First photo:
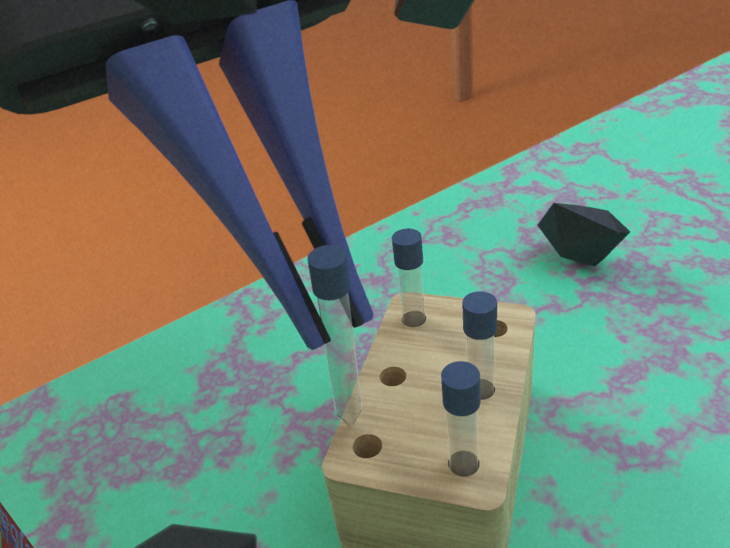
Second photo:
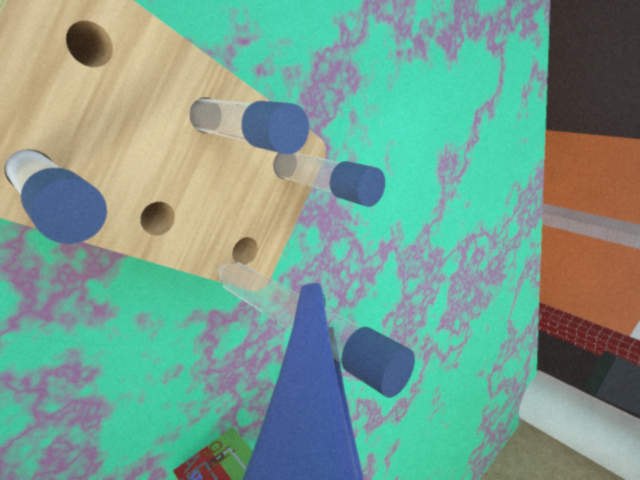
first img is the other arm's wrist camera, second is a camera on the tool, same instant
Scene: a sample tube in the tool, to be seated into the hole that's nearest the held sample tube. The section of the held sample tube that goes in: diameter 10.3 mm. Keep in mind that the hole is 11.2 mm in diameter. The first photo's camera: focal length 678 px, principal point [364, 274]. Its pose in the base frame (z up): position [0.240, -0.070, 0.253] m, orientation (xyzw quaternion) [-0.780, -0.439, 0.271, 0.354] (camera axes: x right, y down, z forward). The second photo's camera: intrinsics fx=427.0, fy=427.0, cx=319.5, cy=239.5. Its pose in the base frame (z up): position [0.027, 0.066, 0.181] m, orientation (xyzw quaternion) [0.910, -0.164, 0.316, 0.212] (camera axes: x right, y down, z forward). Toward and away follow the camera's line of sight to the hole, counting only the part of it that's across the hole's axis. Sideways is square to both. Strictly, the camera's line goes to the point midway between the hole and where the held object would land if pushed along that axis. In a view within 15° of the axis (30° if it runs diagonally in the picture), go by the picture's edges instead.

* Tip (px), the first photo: [350, 424]
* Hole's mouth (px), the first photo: [367, 446]
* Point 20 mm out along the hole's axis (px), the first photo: [361, 410]
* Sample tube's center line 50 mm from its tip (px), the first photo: [337, 329]
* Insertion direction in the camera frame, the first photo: [0.11, 0.79, 0.60]
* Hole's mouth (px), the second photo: [245, 251]
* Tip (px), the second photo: [220, 268]
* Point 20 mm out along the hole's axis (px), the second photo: [275, 268]
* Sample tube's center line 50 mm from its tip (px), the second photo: [310, 321]
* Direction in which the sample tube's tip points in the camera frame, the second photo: [-0.67, -0.25, 0.70]
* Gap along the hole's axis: 1.3 mm
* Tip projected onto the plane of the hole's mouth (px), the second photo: [218, 267]
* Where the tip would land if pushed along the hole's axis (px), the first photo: [351, 426]
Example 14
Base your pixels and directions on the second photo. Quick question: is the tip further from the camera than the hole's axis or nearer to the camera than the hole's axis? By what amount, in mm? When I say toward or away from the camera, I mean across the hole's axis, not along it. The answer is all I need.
Nearer, 6.0 mm
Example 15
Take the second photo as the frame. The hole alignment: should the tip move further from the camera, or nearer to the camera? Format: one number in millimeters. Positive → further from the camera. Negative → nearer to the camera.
6.0
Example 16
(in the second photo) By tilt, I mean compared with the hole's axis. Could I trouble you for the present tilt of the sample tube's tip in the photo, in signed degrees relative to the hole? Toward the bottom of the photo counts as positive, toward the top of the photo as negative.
+2°
